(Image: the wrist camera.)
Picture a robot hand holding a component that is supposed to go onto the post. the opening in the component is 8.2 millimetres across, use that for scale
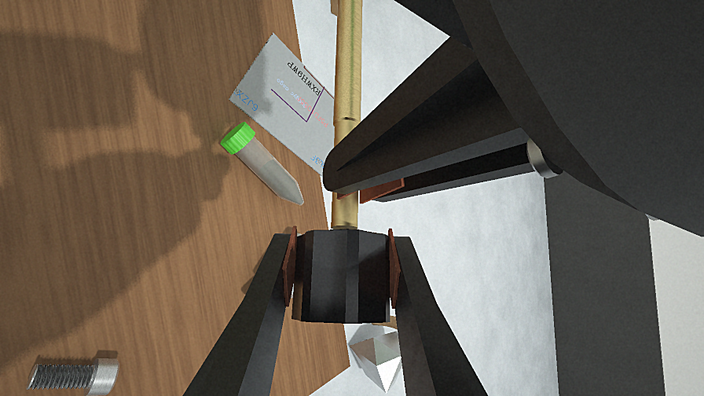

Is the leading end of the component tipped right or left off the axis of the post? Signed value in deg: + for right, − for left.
0.0
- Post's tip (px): x=344, y=228
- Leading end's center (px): x=343, y=237
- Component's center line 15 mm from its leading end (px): x=342, y=290
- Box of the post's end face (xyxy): [330, 225, 357, 230]
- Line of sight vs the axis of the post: 78.7°
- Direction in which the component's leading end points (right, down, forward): [0.02, -0.96, 0.28]
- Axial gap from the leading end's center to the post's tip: 2.5 mm
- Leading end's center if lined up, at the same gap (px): x=344, y=236
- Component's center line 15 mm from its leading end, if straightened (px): x=342, y=290
